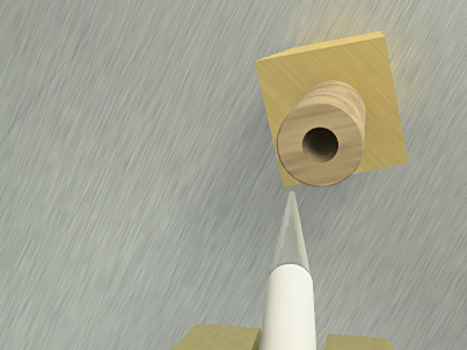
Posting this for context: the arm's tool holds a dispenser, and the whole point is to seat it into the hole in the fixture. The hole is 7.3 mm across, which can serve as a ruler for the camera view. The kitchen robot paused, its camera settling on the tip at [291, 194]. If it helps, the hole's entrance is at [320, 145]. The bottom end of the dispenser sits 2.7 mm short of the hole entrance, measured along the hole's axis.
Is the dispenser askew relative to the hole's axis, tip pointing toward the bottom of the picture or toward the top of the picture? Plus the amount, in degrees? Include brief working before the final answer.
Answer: Tip at [291, 194]
50 mm back along its center line: [288, 304]
If it were straight, that would be at [243, 299]
The difference has a component of 6.6 px toward the bottom of the picture
At about 7.56 px/mm, that's 6.6 / 7.56 = 0.9 mm
Its rear end leans asin(0.9 / 50) = 1° that way, so its tip points toward the top of the picture
=> 1° up

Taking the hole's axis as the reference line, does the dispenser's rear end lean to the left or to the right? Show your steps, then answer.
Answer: Tip at [291, 194]
50 mm back along its center line: [288, 304]
If it were straight, that would be at [243, 299]
The difference has a component of 44.5 px to the right
At about 8.13 px/mm, that's 44.5 / 8.13 = 5.5 mm
Its rear end leans asin(5.5 / 50) = 6° that way, so its tip points to the left
=> right

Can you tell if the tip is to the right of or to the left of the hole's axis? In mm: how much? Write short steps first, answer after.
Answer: Tip at [291, 194], hole at [320, 145]
Gap along the axis ≈ 2.7 mm
Pushed straight in, it lands at [293, 190]
Its miss has a component of 28.0 px to the left
Scale that way ≈ 4.99 px/mm
Offset = 28.0 / 4.99 = 5.6 mm
=> 5.6 mm left

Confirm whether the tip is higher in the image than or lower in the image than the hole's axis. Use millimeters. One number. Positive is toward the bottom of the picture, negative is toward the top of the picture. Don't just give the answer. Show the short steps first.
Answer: Tip at [291, 194], hole at [320, 145]
Gap along the axis ≈ 2.7 mm
Pushed straight in, it lands at [293, 190]
Its miss has a component of 45.3 px toward the bottom of the picture
Scale that way ≈ 4.85 px/mm
Offset = 45.3 / 4.85 = 9.3 mm
=> 9.3

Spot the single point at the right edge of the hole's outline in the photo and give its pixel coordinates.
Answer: [338, 144]

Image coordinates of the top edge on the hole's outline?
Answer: [319, 127]
